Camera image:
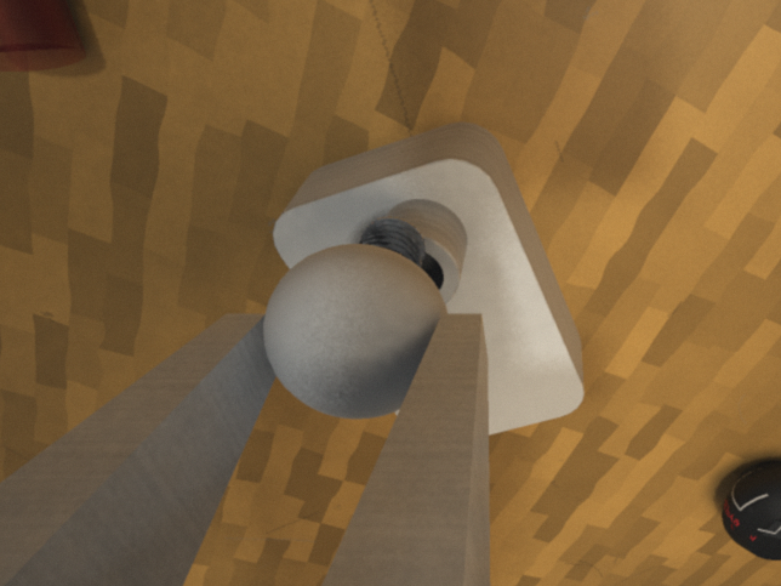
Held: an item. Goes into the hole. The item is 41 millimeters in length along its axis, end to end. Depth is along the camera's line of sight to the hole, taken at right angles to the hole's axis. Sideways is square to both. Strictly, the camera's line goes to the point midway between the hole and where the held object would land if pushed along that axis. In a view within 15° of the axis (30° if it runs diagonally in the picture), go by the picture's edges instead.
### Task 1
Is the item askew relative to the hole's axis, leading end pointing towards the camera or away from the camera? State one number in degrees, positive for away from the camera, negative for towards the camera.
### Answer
0.0
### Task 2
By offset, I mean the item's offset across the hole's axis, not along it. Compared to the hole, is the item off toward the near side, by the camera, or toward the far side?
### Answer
Toward the near side, 8.4 mm.
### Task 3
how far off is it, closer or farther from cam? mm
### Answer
closer, 8.4 mm
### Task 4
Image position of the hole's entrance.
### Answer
(413, 274)
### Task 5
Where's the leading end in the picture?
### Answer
(395, 243)
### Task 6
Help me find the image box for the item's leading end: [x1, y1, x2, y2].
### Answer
[364, 216, 425, 268]
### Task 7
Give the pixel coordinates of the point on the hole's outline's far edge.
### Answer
(405, 297)
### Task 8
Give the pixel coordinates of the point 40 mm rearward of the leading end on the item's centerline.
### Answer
(341, 384)
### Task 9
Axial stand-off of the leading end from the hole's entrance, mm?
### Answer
4.2 mm
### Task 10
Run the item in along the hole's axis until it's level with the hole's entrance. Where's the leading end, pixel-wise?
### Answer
(399, 232)
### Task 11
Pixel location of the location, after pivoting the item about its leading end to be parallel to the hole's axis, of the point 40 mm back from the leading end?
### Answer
(341, 384)
